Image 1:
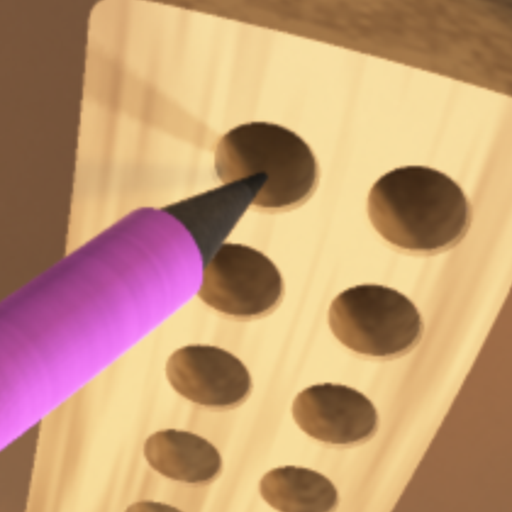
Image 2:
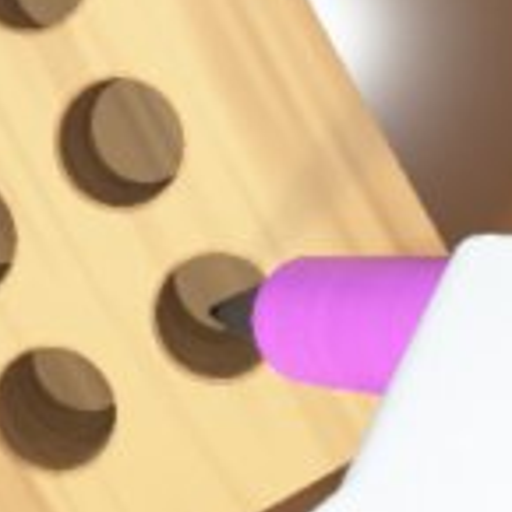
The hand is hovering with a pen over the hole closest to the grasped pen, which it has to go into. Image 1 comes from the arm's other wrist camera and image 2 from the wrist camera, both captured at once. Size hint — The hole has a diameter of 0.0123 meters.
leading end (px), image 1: (263, 176)
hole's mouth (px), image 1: (264, 168)
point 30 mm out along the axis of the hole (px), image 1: (227, 356)
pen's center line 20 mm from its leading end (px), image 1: (171, 246)
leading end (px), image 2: (213, 311)
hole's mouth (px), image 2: (218, 317)
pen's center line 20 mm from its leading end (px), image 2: (300, 319)
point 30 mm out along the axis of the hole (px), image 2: (203, 379)
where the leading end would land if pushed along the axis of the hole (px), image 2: (213, 310)
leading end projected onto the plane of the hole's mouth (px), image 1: (264, 173)

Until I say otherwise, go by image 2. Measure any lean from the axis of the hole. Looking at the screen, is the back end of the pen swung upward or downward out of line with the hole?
upward

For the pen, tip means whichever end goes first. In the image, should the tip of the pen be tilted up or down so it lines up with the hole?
up

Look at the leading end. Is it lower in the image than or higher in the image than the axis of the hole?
higher

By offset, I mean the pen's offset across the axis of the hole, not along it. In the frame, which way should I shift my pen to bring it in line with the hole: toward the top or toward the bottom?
bottom

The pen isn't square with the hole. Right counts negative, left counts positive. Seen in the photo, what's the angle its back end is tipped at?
-25°

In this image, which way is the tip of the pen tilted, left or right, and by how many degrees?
Left, 25 degrees

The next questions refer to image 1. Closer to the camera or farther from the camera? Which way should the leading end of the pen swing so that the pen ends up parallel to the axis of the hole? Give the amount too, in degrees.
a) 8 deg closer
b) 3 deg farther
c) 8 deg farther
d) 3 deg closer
a
